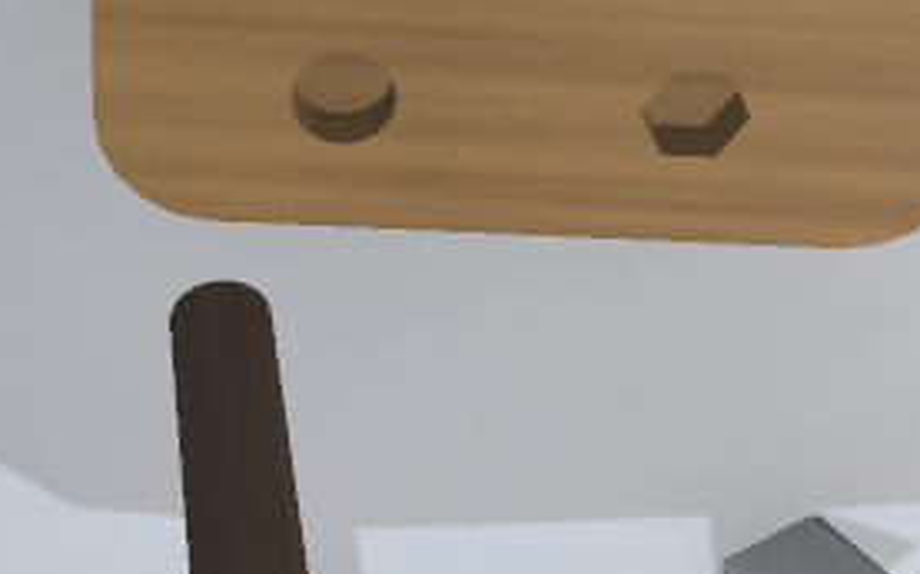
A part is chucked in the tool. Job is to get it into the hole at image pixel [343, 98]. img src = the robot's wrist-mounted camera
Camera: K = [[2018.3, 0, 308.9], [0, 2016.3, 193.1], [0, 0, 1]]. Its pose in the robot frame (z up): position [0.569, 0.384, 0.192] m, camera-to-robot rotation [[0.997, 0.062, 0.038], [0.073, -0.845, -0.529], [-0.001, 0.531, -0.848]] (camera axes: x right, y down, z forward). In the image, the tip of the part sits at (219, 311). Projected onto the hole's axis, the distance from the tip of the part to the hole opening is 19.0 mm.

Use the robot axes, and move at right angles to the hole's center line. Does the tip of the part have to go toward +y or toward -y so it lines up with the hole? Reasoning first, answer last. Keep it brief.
Move to the right ≈ 11.1 mm, along [1.00, 0.05, 0.00]
Move away from the viewer ≈ -11.9 mm, along [0.05, -1.00, 0.00]
y: 11.1 × 0.05 + -11.9 × -1.0 = 12.5 mm
Answer: +y

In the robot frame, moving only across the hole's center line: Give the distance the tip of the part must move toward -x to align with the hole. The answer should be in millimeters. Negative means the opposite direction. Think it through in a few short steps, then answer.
Move to the right ≈ 11.1 mm, along [1.00, 0.05, 0.00]
Move away from the viewer ≈ -11.9 mm, along [0.05, -1.00, 0.00]
x: 11.1 × 1.0 + -11.9 × 0.05 = 10.5 mm
Answer: -10.5

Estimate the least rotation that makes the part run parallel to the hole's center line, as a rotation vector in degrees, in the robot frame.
[-5, -7, 0]

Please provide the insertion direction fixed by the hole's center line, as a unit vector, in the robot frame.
[0.00, 0.00, -1.00]

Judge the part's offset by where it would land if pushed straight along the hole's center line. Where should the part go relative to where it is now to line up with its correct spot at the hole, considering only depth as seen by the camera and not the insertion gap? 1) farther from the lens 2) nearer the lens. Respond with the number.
2

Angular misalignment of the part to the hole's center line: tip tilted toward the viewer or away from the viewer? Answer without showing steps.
toward

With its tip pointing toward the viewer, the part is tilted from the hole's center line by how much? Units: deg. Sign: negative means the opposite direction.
6

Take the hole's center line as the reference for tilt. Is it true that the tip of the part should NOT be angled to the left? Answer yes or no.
yes

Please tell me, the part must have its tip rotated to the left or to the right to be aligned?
To the right.

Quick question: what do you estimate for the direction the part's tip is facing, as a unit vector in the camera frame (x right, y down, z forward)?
[-0.11, -0.61, 0.79]

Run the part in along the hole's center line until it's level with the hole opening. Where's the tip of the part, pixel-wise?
(227, 200)
